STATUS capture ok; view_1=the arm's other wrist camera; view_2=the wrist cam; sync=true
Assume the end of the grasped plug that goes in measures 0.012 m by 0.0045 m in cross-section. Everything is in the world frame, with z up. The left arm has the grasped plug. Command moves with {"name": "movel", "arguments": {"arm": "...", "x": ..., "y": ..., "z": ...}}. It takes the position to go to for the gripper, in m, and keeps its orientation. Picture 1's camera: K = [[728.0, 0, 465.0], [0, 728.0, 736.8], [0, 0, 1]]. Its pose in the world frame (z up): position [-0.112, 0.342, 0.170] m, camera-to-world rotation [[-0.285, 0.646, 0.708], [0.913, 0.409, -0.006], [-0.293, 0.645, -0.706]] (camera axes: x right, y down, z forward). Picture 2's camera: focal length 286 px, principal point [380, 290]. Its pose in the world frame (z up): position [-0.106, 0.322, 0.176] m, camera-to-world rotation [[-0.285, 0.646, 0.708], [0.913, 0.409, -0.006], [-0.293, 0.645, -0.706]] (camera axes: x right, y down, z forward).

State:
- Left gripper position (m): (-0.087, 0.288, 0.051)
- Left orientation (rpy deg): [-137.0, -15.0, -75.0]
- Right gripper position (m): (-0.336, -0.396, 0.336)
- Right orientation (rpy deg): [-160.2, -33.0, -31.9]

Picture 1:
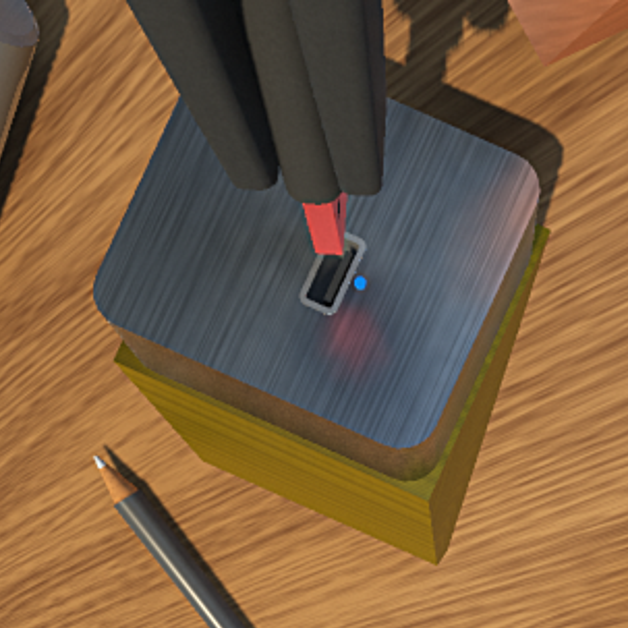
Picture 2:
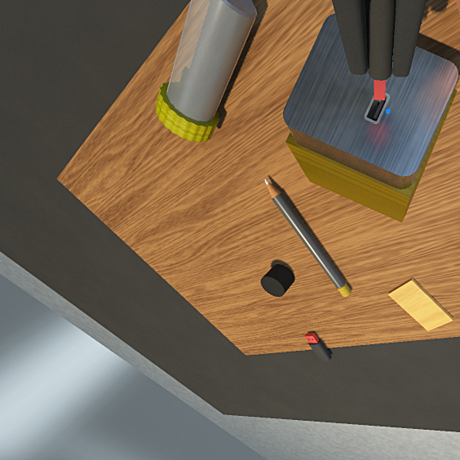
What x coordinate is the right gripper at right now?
-0.336

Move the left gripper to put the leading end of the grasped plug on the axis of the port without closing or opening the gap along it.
{"name": "movel", "arguments": {"arm": "left", "x": -0.085, "y": 0.288, "z": 0.053}}

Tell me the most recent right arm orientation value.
[-160.2, -33.0, -31.9]
